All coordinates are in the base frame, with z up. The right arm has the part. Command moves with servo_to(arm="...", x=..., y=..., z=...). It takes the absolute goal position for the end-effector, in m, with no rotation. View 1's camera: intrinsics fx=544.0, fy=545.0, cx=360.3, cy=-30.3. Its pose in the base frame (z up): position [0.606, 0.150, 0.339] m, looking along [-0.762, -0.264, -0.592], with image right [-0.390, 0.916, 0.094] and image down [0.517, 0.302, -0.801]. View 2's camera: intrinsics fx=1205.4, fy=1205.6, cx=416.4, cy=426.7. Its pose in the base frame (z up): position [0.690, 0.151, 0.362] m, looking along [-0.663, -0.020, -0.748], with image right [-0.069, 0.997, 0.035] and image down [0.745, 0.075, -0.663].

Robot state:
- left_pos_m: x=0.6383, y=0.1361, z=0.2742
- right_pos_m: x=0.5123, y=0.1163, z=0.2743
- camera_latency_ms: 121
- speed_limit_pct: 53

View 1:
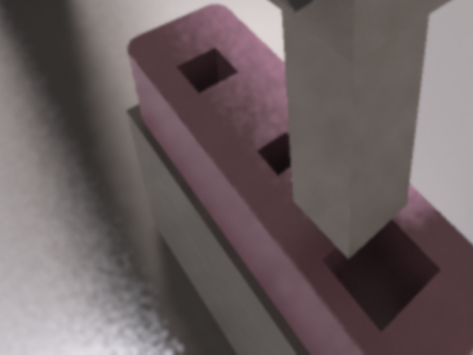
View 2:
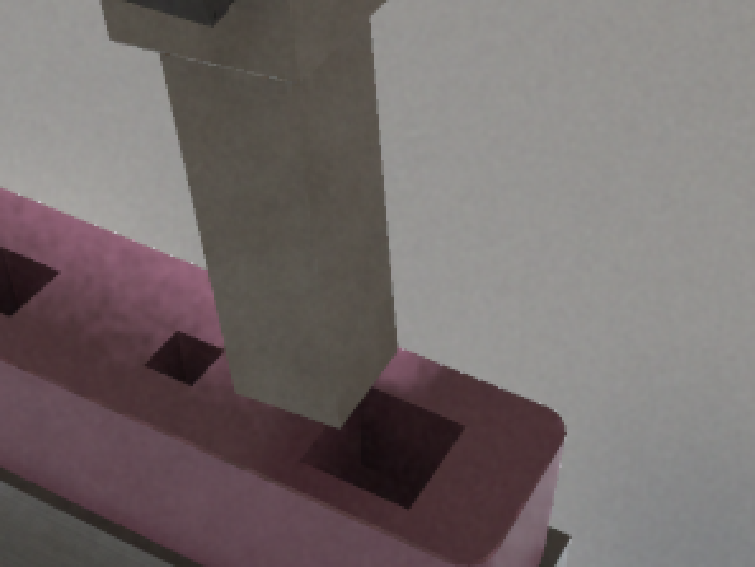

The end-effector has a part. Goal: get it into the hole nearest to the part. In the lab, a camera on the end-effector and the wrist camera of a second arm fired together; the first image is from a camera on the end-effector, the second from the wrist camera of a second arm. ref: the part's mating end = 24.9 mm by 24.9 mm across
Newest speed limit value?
53%
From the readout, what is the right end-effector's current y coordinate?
0.1163
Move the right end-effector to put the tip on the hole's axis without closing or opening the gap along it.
servo_to(arm="right", x=0.5189, y=0.1310, z=0.2743)
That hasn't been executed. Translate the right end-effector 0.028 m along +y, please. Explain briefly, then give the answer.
Now at x=0.5123, y=0.1163, z=0.2743
Move by x=0.0000, y=0.0280, z=0.0000
x: 0.5123 + 0.0000 = 0.5123
y: 0.1163 + 0.0280 = 0.1443
z: 0.2743 + 0.0000 = 0.2743
Answer: servo_to(arm="right", x=0.5123, y=0.1443, z=0.2743)
